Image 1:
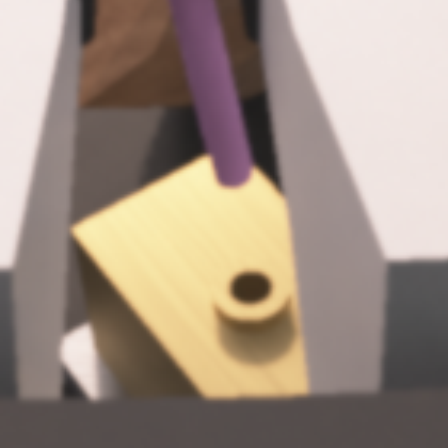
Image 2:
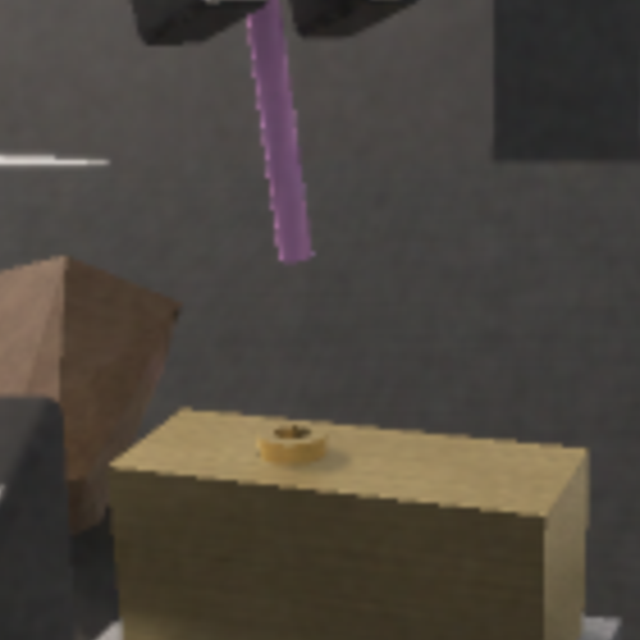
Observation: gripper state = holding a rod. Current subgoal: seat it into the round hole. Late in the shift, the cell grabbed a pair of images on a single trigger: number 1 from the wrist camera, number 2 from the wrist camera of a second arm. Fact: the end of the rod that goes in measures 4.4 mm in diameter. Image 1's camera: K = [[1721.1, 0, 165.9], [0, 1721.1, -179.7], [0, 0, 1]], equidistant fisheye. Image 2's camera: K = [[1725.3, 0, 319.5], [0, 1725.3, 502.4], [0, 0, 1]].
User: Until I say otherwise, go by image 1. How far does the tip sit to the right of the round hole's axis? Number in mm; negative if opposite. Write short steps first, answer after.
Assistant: Tip at (233, 174), round hole at (250, 287)
Gap along the axis ≈ 26.7 mm
Pushed straight in, it lands at (243, 312)
Its miss has a component of 8.9 px to the left
Scale that way ≈ 8.1 px/mm
Offset = 8.9 / 8.1 = 1.1 mm
Final answer: -1.1

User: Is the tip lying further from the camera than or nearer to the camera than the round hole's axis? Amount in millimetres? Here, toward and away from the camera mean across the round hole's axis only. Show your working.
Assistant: Image 1: tip at (233, 174), round hole at (250, 287)
Image 2: tip at (295, 256), round hole at (292, 432)
Let g be the gap along the axis, d the offset away from image 1's camera, and s the offset to the right in image 1
s ≈ -1.1 mm
In image 1 it looks 12.8 mm out along the axis: 0.59 g + 0.8 d = 12.8
In image 2 it looks 23.8 mm out along the axis: 0.94 g + 0.28 d + 0.2 s = 23.8
Solving: g = 26.6 mm, d = -3.6 mm
Final answer: nearer, 3.6 mm

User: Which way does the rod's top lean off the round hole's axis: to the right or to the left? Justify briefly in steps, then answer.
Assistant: Tip at (233, 174)
20 mm back along its center line: (203, 51)
If it were straight, that would be at (225, 49)
The difference has a component of 21.4 px to the left
At about 9.67 px/mm, that's 21.4 / 9.67 = 2.2 mm
Its top leans asin(2.2 / 20) = 6° that way, so its tip points to the right
Final answer: left
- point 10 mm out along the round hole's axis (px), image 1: (247, 238)
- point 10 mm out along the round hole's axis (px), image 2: (290, 366)
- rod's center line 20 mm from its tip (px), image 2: (276, 110)
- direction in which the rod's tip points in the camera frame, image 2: [0.12, 0.89, 0.44]
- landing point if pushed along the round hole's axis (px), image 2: (302, 441)

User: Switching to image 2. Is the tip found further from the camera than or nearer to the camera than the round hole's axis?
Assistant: nearer

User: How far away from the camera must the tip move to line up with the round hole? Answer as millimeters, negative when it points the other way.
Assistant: 3.7
